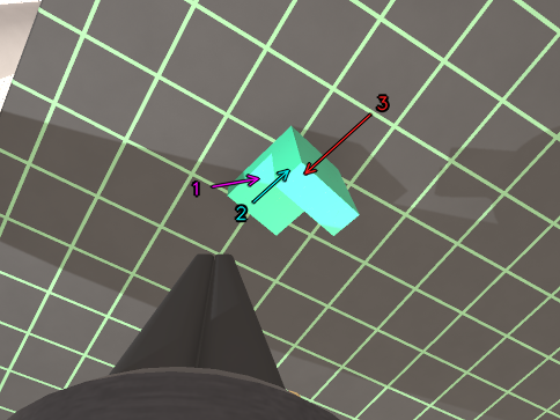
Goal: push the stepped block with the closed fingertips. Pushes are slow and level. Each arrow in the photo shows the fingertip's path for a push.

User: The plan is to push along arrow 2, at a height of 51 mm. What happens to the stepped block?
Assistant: It slides, and turns clockwise by about 30° (seen from above).
